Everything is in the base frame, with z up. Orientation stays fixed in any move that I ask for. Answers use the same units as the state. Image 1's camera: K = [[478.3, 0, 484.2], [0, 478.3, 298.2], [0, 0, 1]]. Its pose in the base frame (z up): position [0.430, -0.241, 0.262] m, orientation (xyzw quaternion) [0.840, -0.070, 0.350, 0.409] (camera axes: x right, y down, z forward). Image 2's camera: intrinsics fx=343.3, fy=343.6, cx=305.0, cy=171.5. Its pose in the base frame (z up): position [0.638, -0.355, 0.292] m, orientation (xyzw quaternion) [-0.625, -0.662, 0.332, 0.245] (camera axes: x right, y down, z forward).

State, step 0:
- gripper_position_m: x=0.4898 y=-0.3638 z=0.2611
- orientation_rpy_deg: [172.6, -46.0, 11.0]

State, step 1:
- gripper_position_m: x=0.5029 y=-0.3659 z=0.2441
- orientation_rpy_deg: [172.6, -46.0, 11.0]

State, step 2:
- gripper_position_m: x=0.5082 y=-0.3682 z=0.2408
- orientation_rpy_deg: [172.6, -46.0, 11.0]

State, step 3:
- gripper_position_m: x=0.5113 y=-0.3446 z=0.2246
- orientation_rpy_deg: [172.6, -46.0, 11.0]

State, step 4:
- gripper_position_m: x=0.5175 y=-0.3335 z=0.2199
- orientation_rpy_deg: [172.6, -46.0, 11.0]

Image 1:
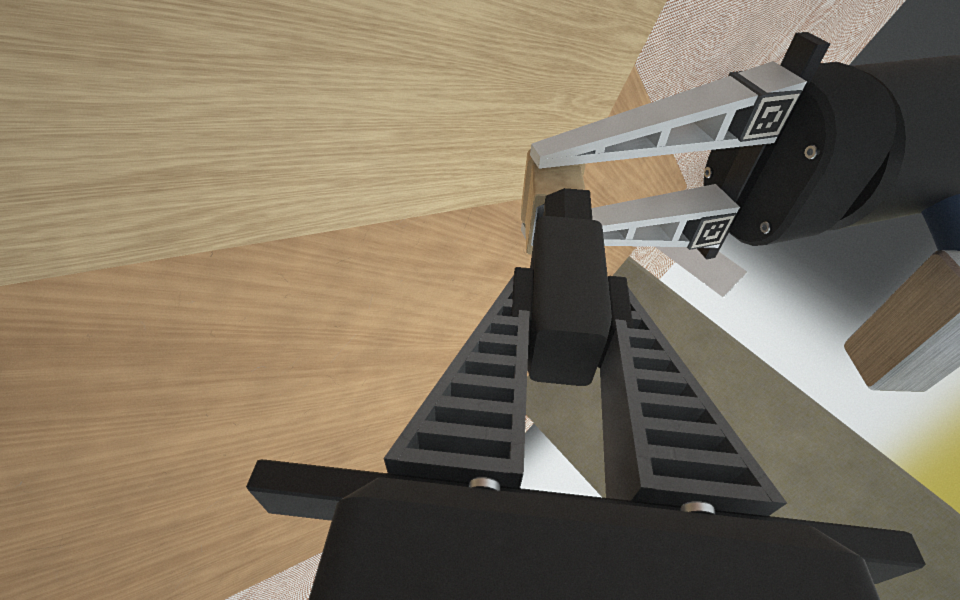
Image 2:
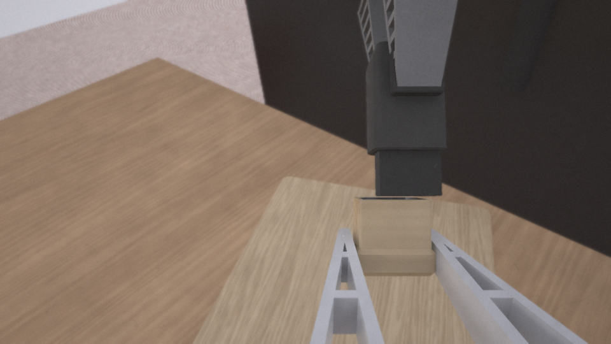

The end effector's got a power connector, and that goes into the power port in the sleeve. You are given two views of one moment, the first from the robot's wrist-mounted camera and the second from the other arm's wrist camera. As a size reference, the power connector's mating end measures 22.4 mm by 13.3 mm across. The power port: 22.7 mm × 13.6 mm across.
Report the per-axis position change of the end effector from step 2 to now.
x=0.0093 y=0.0347 z=-0.0209
